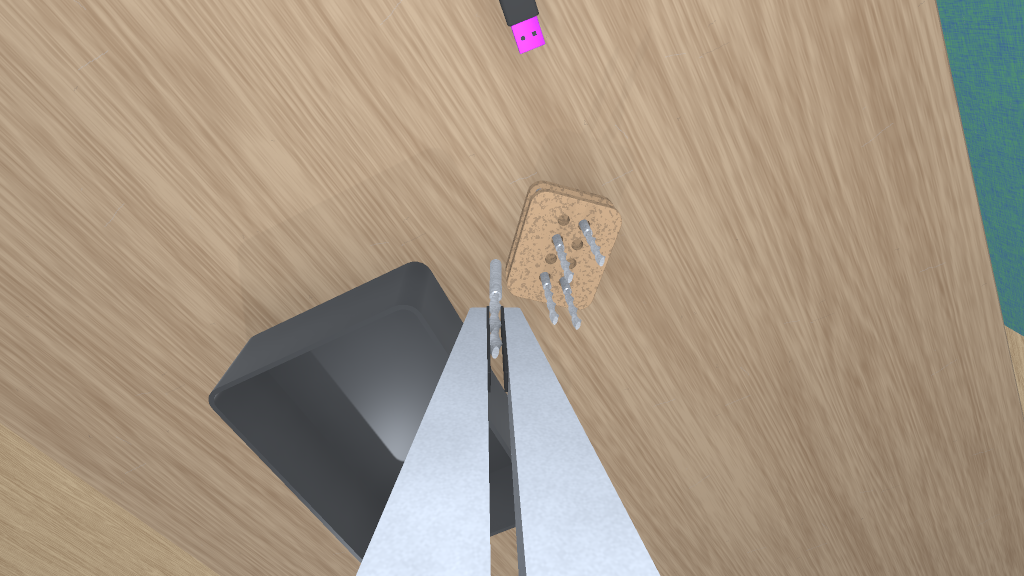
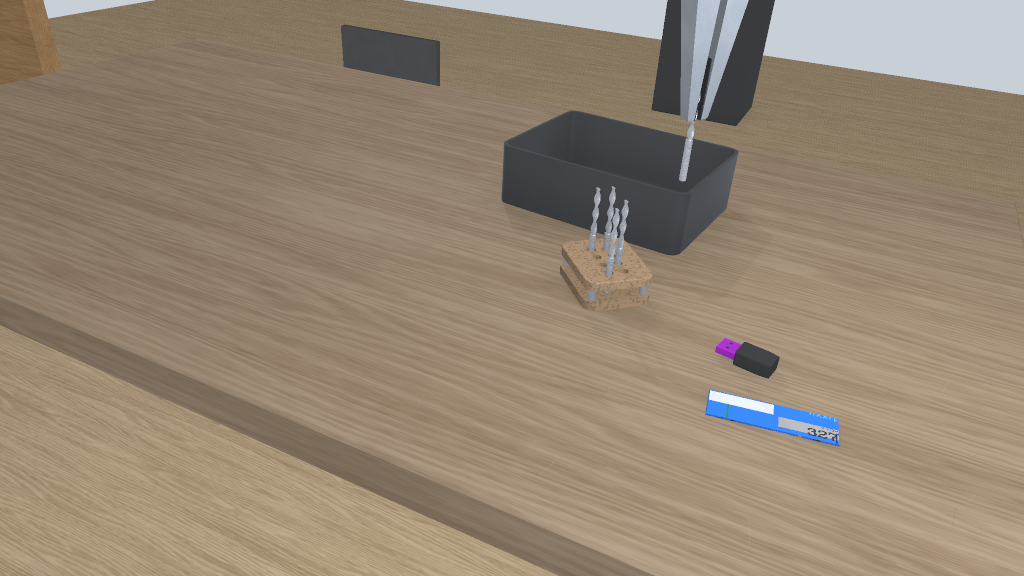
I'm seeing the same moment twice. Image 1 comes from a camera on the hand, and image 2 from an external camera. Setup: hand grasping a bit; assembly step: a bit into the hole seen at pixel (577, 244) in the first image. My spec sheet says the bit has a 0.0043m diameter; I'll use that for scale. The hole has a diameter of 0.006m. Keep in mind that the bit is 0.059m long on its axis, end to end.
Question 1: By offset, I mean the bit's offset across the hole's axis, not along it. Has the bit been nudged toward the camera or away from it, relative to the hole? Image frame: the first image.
Toward it
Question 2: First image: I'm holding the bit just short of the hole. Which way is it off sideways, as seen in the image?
Left.
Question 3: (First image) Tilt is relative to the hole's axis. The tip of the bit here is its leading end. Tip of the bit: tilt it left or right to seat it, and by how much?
Left by 2°
